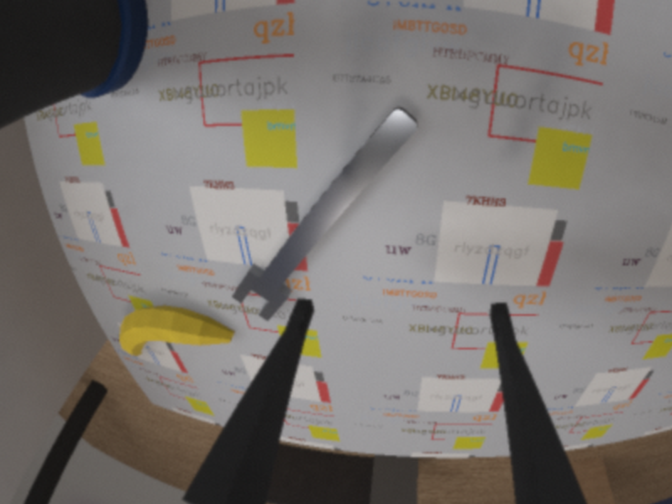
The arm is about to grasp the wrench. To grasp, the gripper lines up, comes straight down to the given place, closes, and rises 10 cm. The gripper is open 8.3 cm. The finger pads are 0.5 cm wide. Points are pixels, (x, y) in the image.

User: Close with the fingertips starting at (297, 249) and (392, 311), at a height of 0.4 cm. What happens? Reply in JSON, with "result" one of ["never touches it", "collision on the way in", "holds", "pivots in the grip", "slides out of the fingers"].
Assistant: {"result": "collision on the way in"}
